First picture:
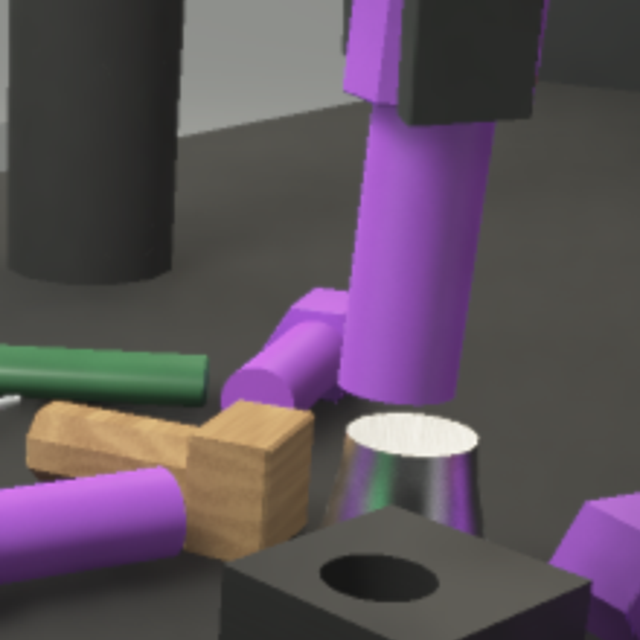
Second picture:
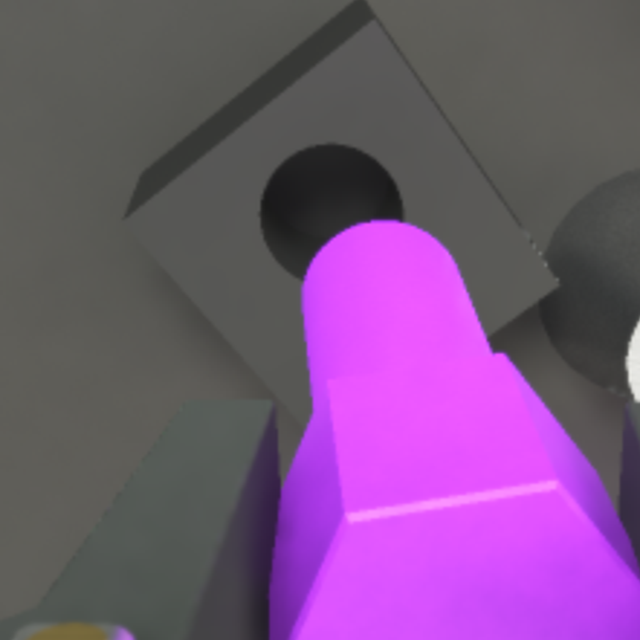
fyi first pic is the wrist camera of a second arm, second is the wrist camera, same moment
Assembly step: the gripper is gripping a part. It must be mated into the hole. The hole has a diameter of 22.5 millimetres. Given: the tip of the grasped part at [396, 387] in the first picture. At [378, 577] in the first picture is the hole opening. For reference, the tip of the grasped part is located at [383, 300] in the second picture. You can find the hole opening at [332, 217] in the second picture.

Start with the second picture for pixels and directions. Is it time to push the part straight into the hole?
Not yet. Tilt the part's tail end 3° to the near side, pivoting on its tip. Shift the part 4.9 mm left and 2.3 mm to the near side. Then slide it straight in.
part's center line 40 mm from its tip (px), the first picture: [425, 174]
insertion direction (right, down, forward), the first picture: [0.00, 0.93, 0.36]
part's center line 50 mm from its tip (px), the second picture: [428, 482]
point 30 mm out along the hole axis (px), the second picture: [340, 275]
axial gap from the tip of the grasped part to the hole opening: 36.6 mm
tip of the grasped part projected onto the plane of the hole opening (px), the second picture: [366, 226]
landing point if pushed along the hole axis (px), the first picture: [379, 566]
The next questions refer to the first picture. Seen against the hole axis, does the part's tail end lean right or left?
right
